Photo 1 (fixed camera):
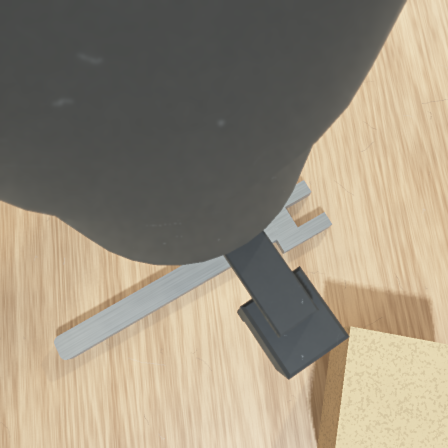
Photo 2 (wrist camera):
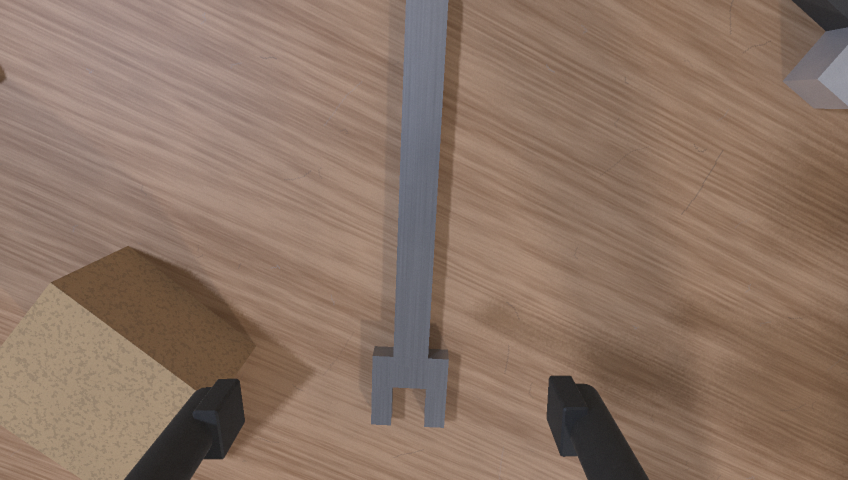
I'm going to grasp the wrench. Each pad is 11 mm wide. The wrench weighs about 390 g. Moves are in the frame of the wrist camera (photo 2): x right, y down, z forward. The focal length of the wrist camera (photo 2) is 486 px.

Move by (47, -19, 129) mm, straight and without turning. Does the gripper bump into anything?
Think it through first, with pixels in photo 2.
Path of the gripper's tip: (394, 399) to (496, 283)
Height above the table: 126 mm to -4 mm
After 124 mm, a finger hits the wrench at (408, 303).
Answer: Yes.

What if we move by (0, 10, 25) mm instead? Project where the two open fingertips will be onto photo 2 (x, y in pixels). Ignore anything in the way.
(272, 404) and (527, 402)

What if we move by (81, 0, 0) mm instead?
(541, 400) and (847, 397)

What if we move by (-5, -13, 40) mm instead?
(270, 325) and (503, 323)

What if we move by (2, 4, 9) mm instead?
(262, 403) and (546, 400)

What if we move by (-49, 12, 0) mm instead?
(61, 445) and (364, 443)

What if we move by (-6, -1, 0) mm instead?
(222, 394) and (526, 392)

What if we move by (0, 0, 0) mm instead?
(243, 401) and (547, 398)

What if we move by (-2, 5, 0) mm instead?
(234, 418) and (538, 416)
